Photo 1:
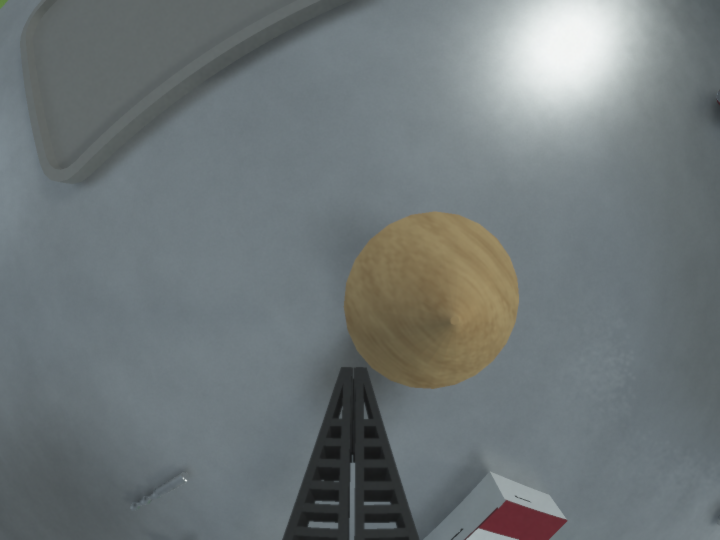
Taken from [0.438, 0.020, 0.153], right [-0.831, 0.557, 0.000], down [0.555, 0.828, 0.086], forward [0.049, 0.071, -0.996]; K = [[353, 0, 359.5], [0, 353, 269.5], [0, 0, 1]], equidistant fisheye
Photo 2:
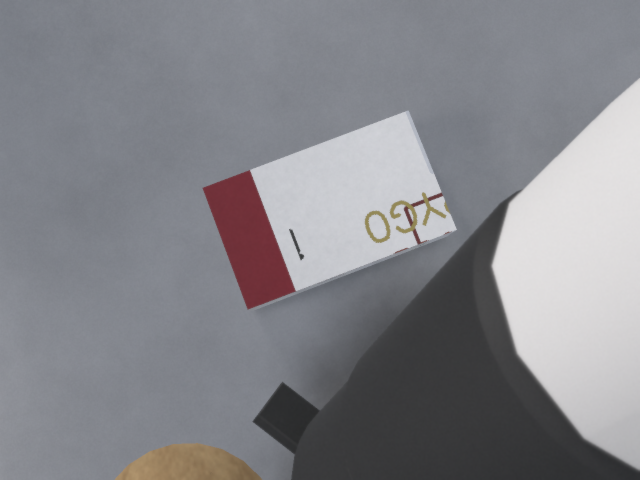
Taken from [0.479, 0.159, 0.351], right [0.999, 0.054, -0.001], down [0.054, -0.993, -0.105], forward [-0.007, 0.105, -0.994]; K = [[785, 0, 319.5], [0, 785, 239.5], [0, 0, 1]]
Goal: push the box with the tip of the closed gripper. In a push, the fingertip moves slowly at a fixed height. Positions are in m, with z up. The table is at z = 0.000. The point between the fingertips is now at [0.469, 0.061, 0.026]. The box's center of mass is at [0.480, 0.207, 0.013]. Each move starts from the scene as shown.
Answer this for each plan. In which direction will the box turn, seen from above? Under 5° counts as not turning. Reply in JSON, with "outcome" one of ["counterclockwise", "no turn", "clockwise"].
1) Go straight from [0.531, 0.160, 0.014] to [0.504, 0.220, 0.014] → {"outcome": "counterclockwise"}
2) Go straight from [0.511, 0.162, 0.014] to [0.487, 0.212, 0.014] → {"outcome": "counterclockwise"}
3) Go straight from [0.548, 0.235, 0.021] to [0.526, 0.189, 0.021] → {"outcome": "clockwise"}
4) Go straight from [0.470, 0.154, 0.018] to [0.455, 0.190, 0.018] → {"outcome": "clockwise"}
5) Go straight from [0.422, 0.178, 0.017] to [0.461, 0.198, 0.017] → {"outcome": "no turn"}
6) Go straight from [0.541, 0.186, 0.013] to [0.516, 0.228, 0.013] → {"outcome": "counterclockwise"}
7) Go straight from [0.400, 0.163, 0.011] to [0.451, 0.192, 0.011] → {"outcome": "no turn"}
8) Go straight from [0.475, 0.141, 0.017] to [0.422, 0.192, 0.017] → {"outcome": "clockwise"}
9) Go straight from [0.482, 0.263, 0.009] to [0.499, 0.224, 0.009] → {"outcome": "clockwise"}
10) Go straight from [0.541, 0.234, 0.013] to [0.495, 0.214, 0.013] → {"outcome": "no turn"}
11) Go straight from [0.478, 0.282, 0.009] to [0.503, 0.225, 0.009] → {"outcome": "clockwise"}
